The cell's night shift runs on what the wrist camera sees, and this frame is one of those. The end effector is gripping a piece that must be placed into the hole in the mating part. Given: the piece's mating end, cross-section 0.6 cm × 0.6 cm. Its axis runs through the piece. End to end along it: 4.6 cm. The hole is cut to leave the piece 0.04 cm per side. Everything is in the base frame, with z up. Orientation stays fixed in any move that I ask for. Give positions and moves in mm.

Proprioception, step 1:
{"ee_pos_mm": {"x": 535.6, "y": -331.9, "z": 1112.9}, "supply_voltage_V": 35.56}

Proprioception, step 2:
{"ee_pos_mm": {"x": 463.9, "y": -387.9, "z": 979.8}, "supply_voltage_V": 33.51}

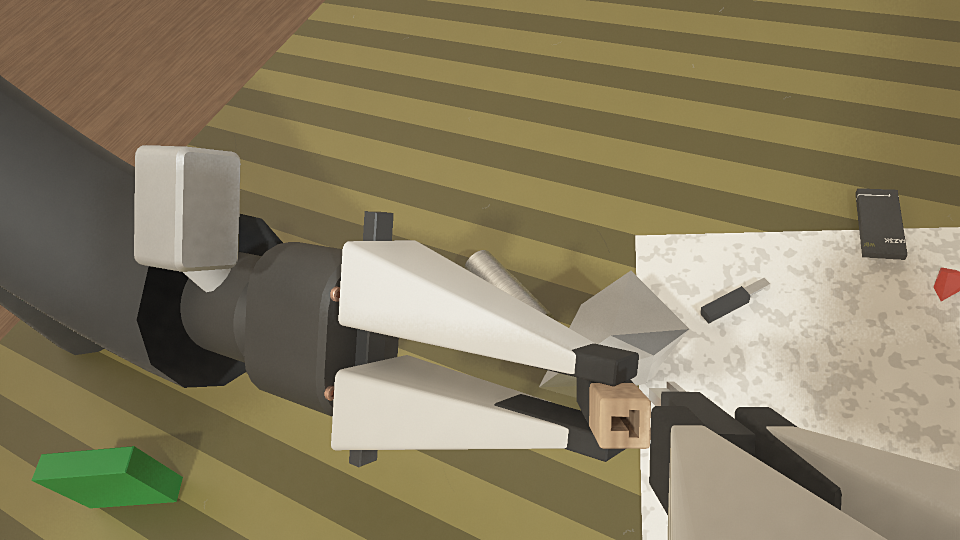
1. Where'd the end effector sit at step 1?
{"x": 535.6, "y": -331.9, "z": 1112.9}
